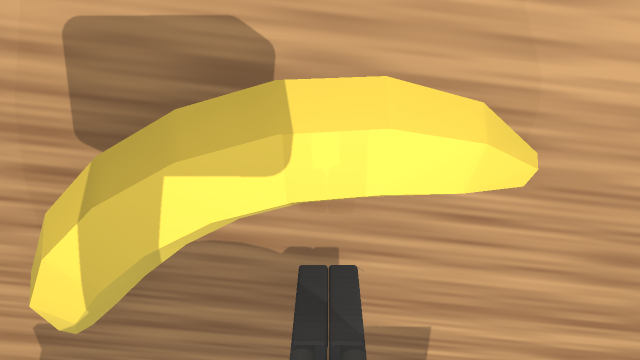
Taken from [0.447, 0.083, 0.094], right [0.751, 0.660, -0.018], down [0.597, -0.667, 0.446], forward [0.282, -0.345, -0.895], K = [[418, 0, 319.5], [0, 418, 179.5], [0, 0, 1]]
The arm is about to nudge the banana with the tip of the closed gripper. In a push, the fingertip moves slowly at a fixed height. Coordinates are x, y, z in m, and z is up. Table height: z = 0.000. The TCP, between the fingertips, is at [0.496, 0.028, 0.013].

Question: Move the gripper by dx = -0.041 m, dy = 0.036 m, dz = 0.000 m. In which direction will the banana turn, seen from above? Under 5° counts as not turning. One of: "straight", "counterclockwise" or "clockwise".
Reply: counterclockwise

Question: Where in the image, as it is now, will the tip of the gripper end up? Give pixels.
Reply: [292, 89]

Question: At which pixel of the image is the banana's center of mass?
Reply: [226, 192]

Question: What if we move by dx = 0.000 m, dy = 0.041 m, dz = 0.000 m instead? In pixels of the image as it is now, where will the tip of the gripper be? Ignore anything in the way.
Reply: [452, 195]

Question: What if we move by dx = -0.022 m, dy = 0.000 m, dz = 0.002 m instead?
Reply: [259, 260]

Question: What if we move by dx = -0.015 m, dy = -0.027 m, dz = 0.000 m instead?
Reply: [217, 330]
